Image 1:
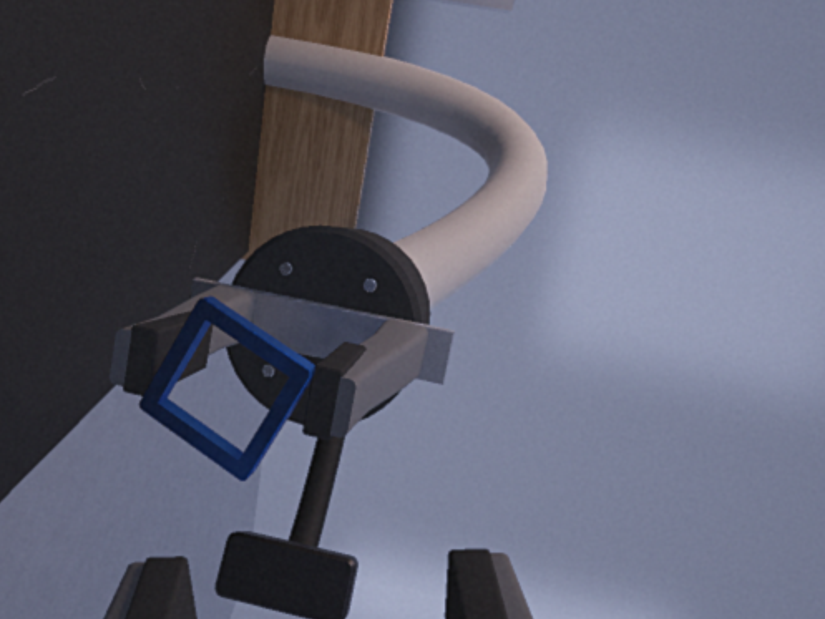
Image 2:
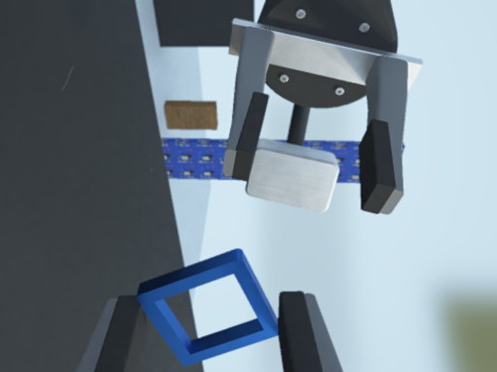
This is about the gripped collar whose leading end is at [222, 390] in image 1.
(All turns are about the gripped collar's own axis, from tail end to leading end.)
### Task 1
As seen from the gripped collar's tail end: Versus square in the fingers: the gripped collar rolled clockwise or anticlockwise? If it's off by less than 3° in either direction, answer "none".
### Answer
Anticlockwise
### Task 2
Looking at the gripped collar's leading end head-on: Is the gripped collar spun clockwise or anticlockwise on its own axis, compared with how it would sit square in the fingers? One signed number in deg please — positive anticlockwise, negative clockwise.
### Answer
-21
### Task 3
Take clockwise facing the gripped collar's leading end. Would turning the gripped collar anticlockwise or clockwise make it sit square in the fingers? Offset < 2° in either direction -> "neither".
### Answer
Anticlockwise
